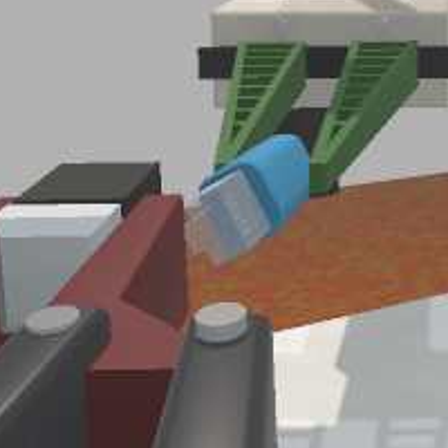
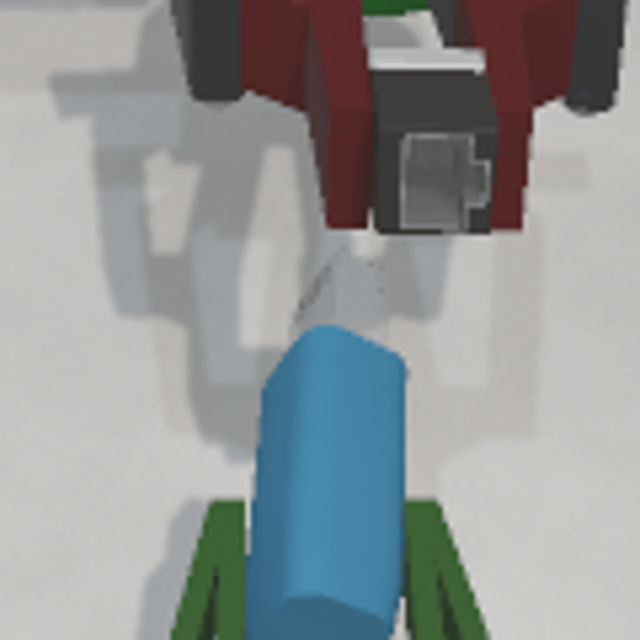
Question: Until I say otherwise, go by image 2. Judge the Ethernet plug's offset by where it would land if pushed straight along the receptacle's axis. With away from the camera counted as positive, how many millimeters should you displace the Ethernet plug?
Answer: -6.0 mm
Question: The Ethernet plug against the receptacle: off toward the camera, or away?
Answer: away
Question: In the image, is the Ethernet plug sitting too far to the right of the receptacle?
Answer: No
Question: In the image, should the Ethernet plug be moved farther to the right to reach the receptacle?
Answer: Yes
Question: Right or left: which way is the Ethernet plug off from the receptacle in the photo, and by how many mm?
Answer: Left, 12.6 mm
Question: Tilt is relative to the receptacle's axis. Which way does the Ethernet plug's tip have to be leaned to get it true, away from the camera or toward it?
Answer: Away
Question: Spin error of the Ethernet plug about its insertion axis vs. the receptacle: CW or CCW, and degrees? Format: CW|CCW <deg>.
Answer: CW 27
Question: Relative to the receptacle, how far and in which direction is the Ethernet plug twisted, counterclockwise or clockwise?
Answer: It's twisted 27° clockwise.
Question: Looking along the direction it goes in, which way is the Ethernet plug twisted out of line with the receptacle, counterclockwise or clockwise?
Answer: It's twisted 27° clockwise out of line.
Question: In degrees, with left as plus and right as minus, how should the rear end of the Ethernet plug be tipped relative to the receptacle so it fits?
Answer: -5°
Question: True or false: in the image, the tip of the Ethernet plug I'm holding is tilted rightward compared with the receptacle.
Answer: True
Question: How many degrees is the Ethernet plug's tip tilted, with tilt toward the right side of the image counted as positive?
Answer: 5°
